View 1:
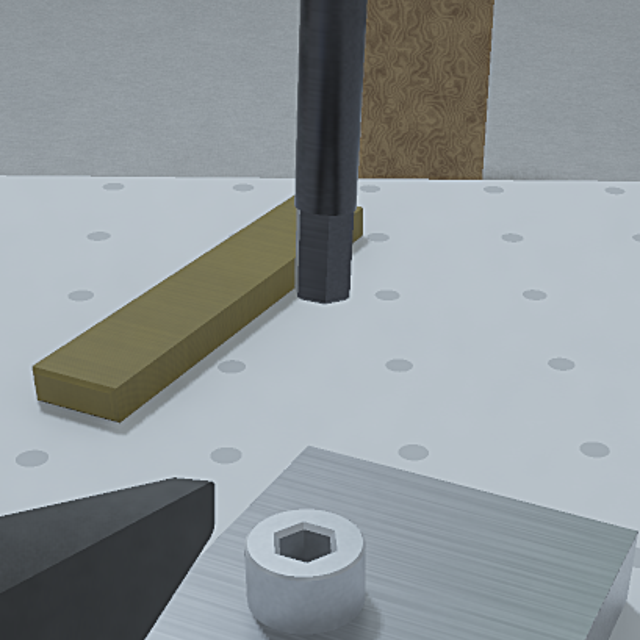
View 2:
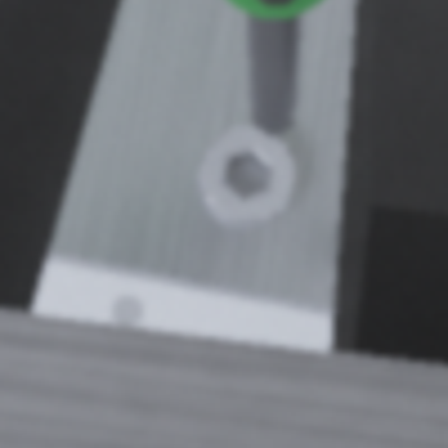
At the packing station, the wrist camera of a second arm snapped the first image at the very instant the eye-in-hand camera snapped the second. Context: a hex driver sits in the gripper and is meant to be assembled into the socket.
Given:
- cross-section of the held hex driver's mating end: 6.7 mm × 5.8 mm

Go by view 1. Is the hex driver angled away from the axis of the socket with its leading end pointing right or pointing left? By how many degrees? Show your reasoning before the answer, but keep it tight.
Leading end at (321, 295)
20 mm back along its center line: (329, 110)
If it were straight, that would be at (319, 114)
The difference has a component of 9.7 px right
At about 9.74 px/mm, that's 9.7 / 9.74 = 1.0 mm
Its top leans asin(1.0 / 20) = 3° that way, so its leading end points left
Answer: Left, 3°
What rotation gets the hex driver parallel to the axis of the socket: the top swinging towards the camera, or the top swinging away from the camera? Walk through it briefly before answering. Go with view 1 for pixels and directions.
If it were straight, the hex driver would be seen about 65° from end-on
It's seen about 70° from end-on
Its top leans 70 - 65 = 5° away from the camera, so its leading end points towards the camera
Answer: Towards
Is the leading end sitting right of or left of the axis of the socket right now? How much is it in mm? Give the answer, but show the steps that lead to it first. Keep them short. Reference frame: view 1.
Leading end at (321, 295), socket at (305, 541)
Gap along the axis ≈ 34.9 mm
Pushed straight in, it lands at (324, 547)
Its miss has a component of 19.2 px right
Scale that way ≈ 7.82 px/mm
Offset = 19.2 / 7.82 = 2.5 mm
Answer: Right, 2.5 mm
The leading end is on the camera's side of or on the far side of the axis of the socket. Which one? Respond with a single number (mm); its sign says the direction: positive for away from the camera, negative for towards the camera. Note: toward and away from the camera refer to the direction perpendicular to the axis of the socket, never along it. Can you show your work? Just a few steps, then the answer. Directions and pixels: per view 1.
Leading end at (321, 295), socket at (305, 541)
Gap along the axis ≈ 34.9 mm
Pushed straight in, it lands at (324, 547)
Its miss has a component of 6.4 px towards the camera
Scale that way ≈ 4.56 px/mm
Offset = 6.4 / 4.56 = 1.4 mm
Answer: -1.4
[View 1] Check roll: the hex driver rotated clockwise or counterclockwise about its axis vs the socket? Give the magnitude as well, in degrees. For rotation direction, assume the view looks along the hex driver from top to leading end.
Counterclockwise, 3°
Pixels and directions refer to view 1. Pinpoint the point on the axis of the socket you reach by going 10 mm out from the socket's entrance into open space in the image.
(303, 476)
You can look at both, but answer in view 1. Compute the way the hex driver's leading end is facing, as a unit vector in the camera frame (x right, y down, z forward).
[-0.09, 0.86, 0.51]
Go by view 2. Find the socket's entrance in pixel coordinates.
(248, 173)
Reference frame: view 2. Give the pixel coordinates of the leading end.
(273, 115)
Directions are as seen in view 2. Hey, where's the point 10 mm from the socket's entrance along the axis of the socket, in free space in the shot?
(253, 163)
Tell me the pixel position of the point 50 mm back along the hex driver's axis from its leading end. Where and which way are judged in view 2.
(274, 25)
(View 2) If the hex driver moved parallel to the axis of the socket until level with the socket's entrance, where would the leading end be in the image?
(252, 156)
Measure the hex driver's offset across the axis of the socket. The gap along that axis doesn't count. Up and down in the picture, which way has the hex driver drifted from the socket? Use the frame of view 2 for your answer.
Up
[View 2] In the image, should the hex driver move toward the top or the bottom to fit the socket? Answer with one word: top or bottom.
bottom
